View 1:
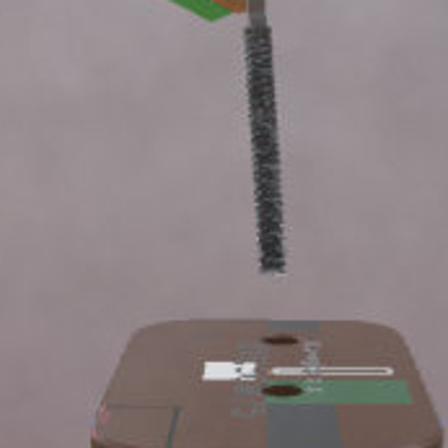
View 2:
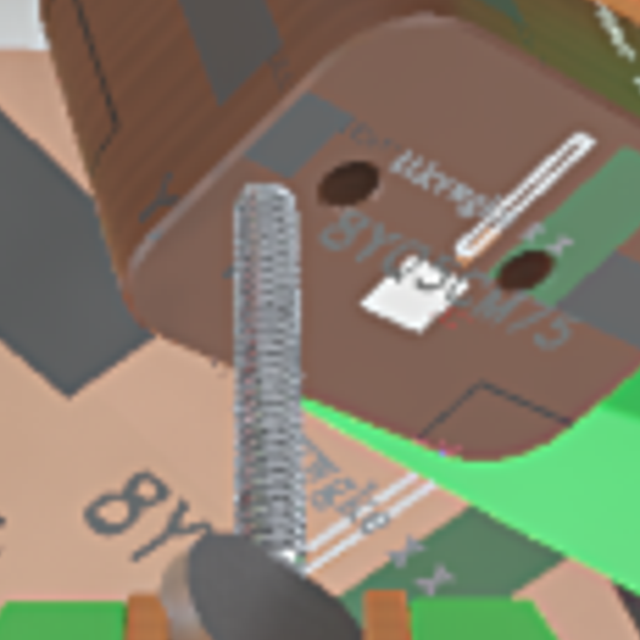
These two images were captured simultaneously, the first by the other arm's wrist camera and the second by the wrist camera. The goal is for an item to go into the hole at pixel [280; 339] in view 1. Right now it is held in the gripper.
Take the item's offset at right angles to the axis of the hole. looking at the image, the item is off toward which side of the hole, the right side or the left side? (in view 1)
the left side

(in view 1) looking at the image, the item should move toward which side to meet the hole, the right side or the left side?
the right side

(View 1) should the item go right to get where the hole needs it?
yes

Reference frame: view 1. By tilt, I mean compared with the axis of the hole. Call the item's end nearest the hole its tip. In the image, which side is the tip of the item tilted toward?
Right

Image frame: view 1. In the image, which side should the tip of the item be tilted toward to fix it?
Left

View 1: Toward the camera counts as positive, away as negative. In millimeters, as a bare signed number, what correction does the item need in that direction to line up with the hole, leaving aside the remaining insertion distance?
9.3

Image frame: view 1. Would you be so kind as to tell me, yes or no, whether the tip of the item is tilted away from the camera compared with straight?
No
